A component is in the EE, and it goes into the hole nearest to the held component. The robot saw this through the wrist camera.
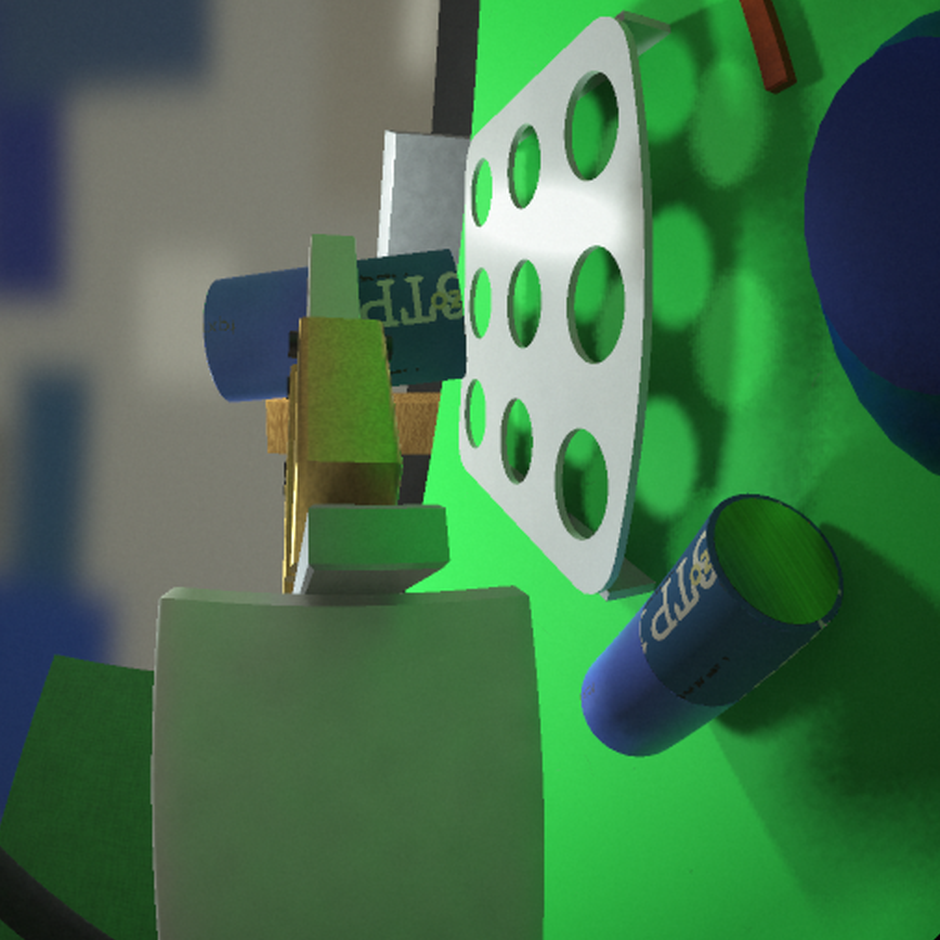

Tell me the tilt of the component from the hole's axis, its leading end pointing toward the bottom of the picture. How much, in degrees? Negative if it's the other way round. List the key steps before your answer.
Leading end at [457, 313]
50 mm back along its center line: [265, 336]
If it were straight, that would be at [257, 308]
The difference has a component of 28.8 px toward the bottom of the picture
At about 3.94 px/mm, that's 28.8 / 3.94 = 7.3 mm
Its back end leans asin(7.3 / 50) = 8° that way, so its leading end points toward the top of the picture
Answer: -8

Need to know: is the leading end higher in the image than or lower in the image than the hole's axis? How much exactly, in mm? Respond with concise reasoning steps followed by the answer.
Leading end at [457, 313], hole at [593, 304]
Gap along the axis ≈ 41.5 mm
Pushed straight in, it lands at [598, 317]
Its miss has a component of 12.7 px toward the bottom of the picture
Scale that way ≈ 3.59 px/mm
Offset = 12.7 / 3.59 = 3.5 mm
Answer: lower, 3.5 mm

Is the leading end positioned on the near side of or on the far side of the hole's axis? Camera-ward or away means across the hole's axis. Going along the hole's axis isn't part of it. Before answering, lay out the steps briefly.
Leading end at [457, 313], hole at [593, 304]
Gap along the axis ≈ 41.5 mm
Pushed straight in, it lands at [598, 317]
Its miss has a component of 5.4 px to the near side
Scale that way ≈ 1.77 px/mm
Offset = 5.4 / 1.77 = 3.1 mm
Answer: near side

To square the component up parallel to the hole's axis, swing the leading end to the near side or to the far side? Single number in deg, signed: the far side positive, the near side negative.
10

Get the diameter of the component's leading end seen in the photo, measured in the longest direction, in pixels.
130 px

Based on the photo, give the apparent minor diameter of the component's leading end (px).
13 px

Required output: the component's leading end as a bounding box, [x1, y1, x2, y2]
[447, 248, 467, 377]

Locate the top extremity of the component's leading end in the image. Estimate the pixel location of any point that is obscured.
[449, 249]
